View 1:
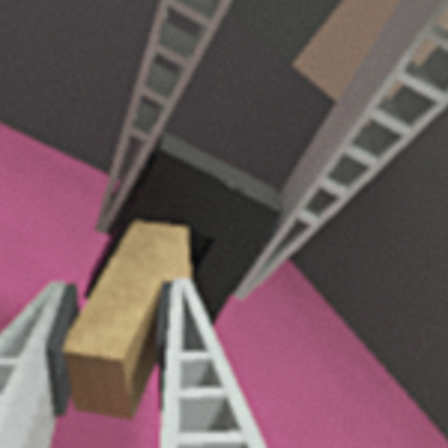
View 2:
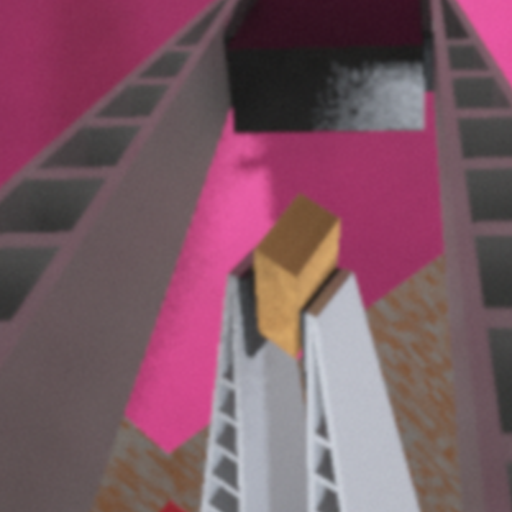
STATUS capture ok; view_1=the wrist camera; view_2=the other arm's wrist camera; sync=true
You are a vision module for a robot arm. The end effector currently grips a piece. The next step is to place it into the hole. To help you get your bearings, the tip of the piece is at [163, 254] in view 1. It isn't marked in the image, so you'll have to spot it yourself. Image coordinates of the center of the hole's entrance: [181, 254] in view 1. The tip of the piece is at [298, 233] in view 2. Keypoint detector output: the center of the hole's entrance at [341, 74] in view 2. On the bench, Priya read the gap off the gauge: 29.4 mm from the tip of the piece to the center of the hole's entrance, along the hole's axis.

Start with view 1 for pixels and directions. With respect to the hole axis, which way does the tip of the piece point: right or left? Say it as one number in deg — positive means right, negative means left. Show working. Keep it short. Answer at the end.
Tip at [163, 254]
30 mm back along its center line: [108, 362]
If it were straight, that would be at [157, 329]
The difference has a component of 48.3 px left
At about 6.18 px/mm, that's 48.3 / 6.18 = 7.8 mm
Its rear end leans asin(7.8 / 30) = 15° that way, so its tip points right
Answer: 15
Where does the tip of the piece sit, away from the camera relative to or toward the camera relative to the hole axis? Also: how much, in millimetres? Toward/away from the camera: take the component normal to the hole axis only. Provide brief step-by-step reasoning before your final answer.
View 1: tip at [163, 254], hole at [181, 254]
View 2: tip at [298, 233], hole at [341, 74]
Let g be the gap along the axis, d the offset away from view 1's camera, and s the offset to the right in view 1
s ≈ -4.1 mm
In view 1 it looks 0.0 mm out along the axis: 0.4 g + 0.92 d + 0.03 s = 0.0
In view 2 it looks 30.1 mm out along the axis: 0.89 g - 0.39 d + 0.24 s = 30.1
Solving: g = 29.4 mm, d = -12.6 mm
Answer: Toward, 12.6 mm
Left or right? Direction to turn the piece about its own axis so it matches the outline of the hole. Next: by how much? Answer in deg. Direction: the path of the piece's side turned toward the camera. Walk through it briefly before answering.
Across its tip, its midline runs from [138, 251] to [188, 257]
Matched to the hole, that would run from [139, 241] to [185, 267]
So it's rolled about 29° left
Answer: Right, 29 degrees
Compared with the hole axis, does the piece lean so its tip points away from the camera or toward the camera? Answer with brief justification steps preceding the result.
Tip at [163, 254]
30 mm back along its center line: [108, 362]
If it were straight, that would be at [157, 329]
The difference has a component of 41.8 px away from the camera
At about 5.35 px/mm, that's 41.8 / 5.35 = 7.8 mm
Its rear end leans asin(7.8 / 30) = 15° that way, so its tip points toward the camera
Answer: Toward
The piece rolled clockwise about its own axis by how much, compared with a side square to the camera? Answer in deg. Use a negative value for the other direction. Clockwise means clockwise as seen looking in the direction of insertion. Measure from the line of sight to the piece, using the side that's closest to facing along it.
-25
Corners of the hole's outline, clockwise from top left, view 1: [175, 220], [215, 239], [187, 287], [148, 269]
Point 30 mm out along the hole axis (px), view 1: [180, 313]
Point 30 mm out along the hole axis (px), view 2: [347, 201]
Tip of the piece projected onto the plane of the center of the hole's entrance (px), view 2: [288, 100]
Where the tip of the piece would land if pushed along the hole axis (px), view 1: [166, 204]
